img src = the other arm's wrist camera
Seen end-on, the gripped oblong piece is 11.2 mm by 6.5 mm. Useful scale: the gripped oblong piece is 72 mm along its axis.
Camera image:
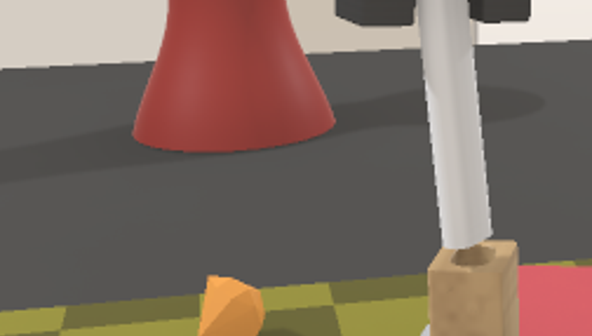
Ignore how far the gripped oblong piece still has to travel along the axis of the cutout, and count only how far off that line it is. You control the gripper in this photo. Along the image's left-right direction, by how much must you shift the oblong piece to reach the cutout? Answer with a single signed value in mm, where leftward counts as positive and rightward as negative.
-1.0 mm
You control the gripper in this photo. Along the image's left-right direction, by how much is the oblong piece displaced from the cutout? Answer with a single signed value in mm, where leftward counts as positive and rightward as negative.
+1.0 mm
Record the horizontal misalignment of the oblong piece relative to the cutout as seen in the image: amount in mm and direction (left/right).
1.0 mm left
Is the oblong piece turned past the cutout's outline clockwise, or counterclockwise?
clockwise
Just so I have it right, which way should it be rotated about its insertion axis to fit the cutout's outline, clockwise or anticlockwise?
Anticlockwise
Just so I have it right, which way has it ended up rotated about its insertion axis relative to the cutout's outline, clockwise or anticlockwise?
Clockwise
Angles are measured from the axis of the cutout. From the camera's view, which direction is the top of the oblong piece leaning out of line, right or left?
Left
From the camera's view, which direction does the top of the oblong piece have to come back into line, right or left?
Right
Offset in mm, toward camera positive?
5.0 mm
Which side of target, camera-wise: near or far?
Near.
